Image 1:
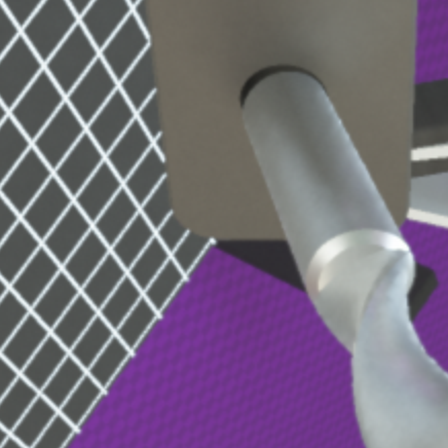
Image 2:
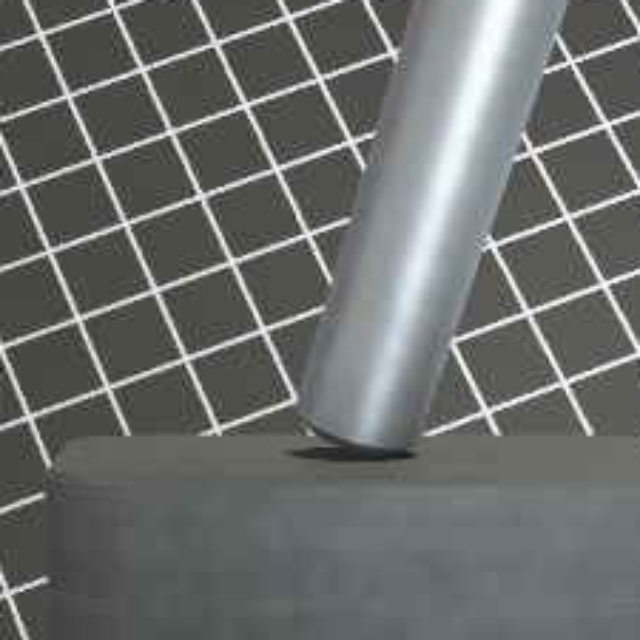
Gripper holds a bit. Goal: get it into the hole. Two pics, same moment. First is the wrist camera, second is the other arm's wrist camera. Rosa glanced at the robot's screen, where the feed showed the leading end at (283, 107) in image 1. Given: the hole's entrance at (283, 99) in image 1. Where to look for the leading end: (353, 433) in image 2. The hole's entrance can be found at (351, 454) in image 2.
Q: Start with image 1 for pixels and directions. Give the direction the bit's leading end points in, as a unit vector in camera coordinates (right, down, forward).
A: [0.05, -0.50, 0.87]
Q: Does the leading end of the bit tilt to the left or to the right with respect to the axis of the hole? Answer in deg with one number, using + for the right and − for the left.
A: -12.4
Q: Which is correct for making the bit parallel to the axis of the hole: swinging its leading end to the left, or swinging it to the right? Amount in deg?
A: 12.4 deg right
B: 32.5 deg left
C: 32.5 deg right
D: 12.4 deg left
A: A
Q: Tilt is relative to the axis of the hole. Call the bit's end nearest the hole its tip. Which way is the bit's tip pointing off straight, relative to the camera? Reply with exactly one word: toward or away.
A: away
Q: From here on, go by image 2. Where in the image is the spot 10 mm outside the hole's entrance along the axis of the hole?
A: (357, 296)
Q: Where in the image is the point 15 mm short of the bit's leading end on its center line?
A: (426, 202)
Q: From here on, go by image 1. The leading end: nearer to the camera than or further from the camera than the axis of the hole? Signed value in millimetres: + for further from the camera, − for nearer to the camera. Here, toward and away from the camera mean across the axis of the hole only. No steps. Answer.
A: 0
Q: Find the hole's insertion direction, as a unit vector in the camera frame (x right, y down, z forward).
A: [0.25, -0.70, 0.67]
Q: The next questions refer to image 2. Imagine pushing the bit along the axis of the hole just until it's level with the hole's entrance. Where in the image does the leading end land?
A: (352, 454)
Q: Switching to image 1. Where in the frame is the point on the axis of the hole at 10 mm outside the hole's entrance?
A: (275, 163)
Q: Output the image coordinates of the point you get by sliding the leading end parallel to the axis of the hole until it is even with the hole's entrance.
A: (284, 99)
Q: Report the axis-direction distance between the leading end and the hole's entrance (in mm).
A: 1
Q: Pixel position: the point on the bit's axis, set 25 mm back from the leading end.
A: (336, 223)
